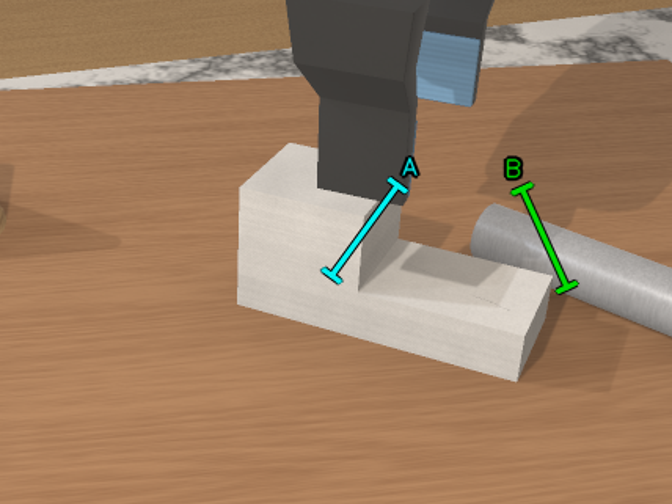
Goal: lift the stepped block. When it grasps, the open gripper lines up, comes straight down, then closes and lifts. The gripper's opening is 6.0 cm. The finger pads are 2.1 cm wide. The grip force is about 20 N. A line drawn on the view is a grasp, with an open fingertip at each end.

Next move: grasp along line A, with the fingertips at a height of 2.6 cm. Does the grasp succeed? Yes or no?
Yes
